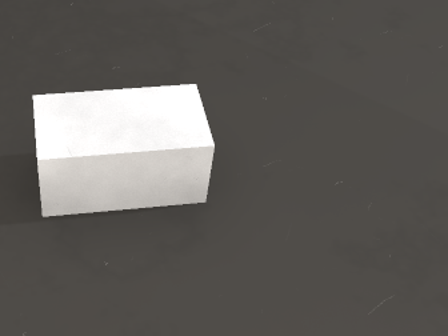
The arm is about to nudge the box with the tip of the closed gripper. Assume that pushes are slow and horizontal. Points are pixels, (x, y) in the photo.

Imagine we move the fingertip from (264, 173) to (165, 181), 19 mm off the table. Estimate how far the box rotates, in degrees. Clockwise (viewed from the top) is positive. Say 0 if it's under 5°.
15
